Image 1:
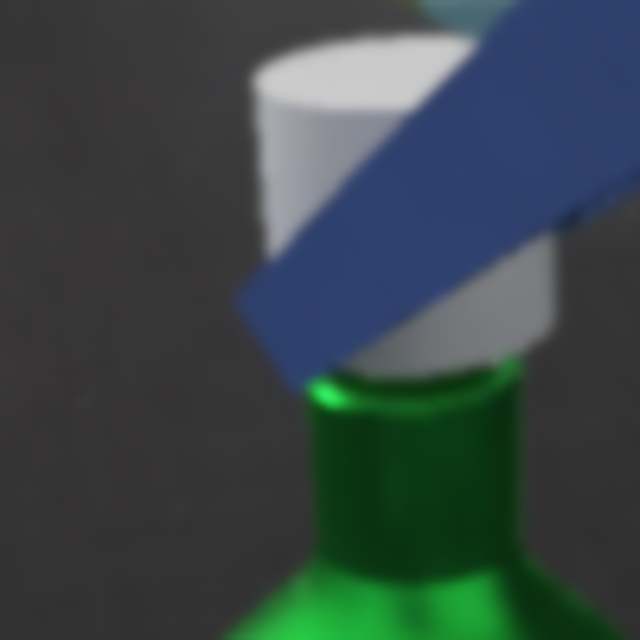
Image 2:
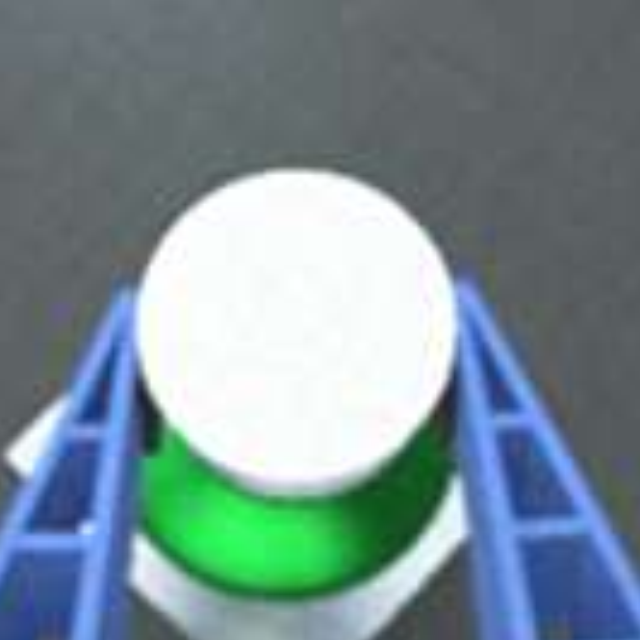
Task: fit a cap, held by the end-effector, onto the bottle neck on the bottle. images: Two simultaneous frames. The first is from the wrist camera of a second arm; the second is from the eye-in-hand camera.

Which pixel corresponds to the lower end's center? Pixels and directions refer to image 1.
(414, 319)

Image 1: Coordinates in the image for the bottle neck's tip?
(413, 366)

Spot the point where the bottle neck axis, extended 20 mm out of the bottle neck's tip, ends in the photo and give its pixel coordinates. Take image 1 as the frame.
(407, 179)

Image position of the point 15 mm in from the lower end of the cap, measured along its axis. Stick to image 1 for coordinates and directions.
(408, 179)

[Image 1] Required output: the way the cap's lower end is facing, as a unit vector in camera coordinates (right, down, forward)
[0.02, 0.88, 0.47]

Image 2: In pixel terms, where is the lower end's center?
(296, 369)

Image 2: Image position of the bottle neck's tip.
(293, 375)

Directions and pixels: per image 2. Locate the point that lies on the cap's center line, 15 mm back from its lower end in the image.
(296, 344)

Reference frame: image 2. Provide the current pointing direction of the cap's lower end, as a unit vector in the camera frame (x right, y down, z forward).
[0.05, 0.38, 0.92]

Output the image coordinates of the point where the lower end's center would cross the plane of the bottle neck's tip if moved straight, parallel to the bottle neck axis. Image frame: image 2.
(295, 377)

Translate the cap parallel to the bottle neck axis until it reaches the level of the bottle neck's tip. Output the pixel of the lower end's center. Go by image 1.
(415, 366)

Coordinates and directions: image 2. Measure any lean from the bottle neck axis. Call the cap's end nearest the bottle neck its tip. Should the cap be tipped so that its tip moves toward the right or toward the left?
Its tip should move toward the left.

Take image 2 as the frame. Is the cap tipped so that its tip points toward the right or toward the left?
Its tip points toward the right.

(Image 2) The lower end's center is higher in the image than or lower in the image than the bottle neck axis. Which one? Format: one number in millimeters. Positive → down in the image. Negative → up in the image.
0.2

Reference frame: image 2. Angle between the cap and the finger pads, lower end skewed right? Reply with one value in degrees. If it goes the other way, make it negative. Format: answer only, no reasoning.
0

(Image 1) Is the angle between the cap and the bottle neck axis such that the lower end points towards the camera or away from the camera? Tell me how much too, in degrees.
2° away

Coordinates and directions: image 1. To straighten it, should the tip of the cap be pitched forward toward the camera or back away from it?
The tip should be pitched forward toward the camera.
